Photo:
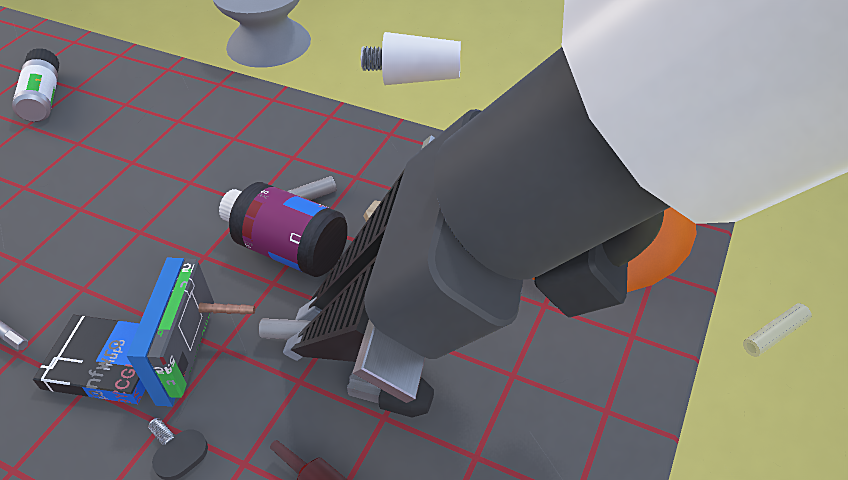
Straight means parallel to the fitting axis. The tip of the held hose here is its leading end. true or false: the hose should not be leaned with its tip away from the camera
true

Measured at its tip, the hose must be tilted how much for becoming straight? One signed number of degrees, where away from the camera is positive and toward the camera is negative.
-5°

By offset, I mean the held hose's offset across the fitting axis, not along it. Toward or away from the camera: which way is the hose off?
Away from the camera

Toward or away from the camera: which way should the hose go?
Toward the camera

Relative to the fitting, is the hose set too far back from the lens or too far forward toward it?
Too far back from the lens, 8.9 mm.

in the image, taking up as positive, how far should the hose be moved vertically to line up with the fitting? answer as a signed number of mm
+8.0 mm
